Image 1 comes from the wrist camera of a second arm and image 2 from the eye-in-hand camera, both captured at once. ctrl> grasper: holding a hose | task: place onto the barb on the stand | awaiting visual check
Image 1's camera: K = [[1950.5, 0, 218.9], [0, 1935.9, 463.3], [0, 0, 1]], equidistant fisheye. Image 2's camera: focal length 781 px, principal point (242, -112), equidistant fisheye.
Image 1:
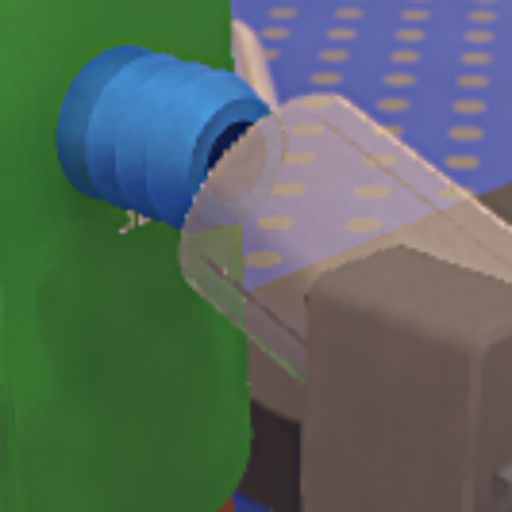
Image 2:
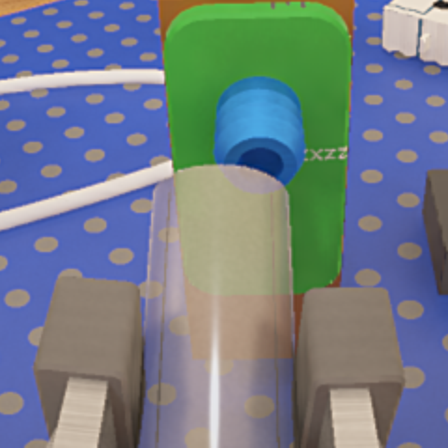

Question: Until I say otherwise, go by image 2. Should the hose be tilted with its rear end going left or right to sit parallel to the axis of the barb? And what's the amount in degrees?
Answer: 1° left
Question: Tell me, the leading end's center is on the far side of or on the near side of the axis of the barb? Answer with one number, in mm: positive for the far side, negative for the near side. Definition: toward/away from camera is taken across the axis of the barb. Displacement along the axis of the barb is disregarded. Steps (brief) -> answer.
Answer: Image 2: leading end at (220, 198), barb at (260, 166)
Image 1: leading end at (267, 193), barb at (236, 161)
Let g be the gap along the axis, d the offset away from image 2's camera, and s the offset to the right in image 2
s ≈ -5.6 mm
In image 2 it looks 4.4 mm out along the axis: 0.61 g + 0.79 d + 0.03 s = 4.4
In image 1 it looks 1.6 mm across the axis (down is positive): 0.89 d - 0.46 s = 1.6
Solving: g = 8.9 mm, d = -1.1 mm
So: -1.1
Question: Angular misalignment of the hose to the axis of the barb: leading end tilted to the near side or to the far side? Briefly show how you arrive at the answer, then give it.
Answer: If it were straight, the hose would be seen about 40° from end-on
It's seen about 61° from end-on
Its rear end leans 61 - 40 = 21° to the far side, so its leading end points to the near side
So: near side
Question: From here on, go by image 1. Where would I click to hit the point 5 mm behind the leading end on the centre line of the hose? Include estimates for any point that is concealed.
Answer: (312, 229)
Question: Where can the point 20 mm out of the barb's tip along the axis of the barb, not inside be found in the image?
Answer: (423, 223)
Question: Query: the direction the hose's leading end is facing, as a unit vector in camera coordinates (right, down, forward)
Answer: [-0.67, -0.62, 0.41]
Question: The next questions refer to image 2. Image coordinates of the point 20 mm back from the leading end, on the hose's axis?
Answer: (218, 331)
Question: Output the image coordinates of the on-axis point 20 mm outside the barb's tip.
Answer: (262, 258)
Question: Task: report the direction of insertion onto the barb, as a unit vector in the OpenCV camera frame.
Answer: [0.00, -0.30, 0.96]
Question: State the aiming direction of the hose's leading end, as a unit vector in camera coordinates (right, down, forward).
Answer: [0.00, -0.62, 0.79]
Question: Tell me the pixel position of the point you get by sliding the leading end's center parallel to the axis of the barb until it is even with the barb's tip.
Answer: (222, 159)
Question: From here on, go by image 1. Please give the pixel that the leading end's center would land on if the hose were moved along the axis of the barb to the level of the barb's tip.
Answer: (186, 166)
